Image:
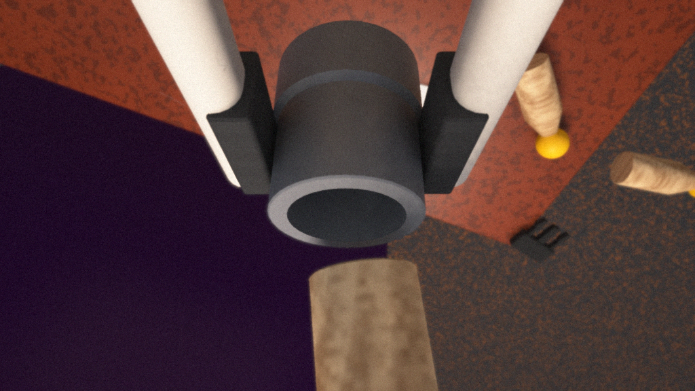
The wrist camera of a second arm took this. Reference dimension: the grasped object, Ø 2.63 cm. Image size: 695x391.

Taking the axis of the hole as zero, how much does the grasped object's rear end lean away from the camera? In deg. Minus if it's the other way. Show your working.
Leading end at (362, 272)
20 mm back along its center line: (373, 360)
If it were straight, that would be at (363, 359)
The difference has a component of 1.2 px away from the camera
At about 0.65 px/mm, that's 1.2 / 0.65 = 1.8 mm
Its rear end leans asin(1.8 / 20) = 5° that way, so its leading end points towards the camera
Final answer: 5

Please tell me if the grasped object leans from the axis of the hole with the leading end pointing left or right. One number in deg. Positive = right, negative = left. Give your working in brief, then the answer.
Leading end at (362, 272)
20 mm back along its center line: (373, 360)
If it were straight, that would be at (363, 359)
The difference has a component of 10.1 px right
At about 4.47 px/mm, that's 10.1 / 4.47 = 2.3 mm
Its rear end leans asin(2.3 / 20) = 7° that way, so its leading end points left
Final answer: -7

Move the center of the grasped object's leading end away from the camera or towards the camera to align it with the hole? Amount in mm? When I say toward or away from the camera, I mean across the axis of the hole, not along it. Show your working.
Leading end at (362, 272), hole at (346, 218)
Gap along the axis ≈ 7.6 mm
Pushed straight in, it lands at (362, 244)
Its miss has a component of 25.5 px away from the camera
Scale that way ≈ 1.73 px/mm
Offset = 25.5 / 1.73 = 14.7 mm
Final answer: towards, 14.7 mm

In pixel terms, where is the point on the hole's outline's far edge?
(347, 241)

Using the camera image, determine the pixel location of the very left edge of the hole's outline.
(287, 218)

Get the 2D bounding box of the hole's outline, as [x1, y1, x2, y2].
[287, 188, 406, 241]

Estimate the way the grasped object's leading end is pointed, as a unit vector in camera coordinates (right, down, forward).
[-0.10, -0.91, 0.41]

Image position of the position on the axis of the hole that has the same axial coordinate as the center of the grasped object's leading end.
(346, 250)

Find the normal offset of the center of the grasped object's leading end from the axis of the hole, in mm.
15.2 mm
